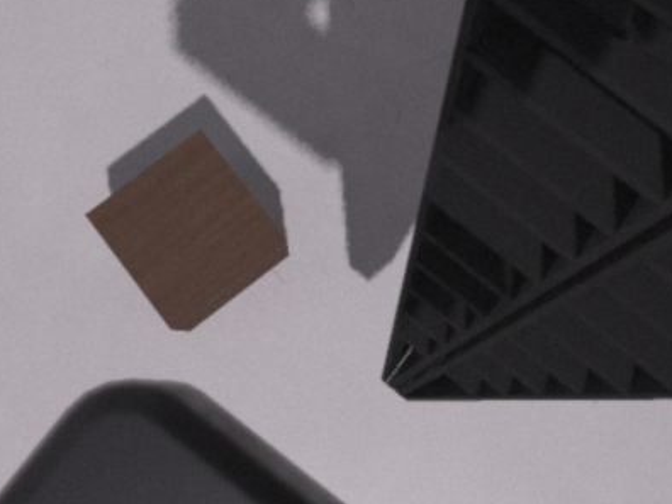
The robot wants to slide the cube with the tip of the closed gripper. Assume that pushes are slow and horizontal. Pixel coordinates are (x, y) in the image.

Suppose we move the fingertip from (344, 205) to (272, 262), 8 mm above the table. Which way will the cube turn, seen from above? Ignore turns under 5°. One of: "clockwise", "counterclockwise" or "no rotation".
clockwise

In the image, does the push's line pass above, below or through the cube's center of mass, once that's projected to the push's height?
Below it

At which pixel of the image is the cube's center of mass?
(194, 236)

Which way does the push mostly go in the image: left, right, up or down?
left
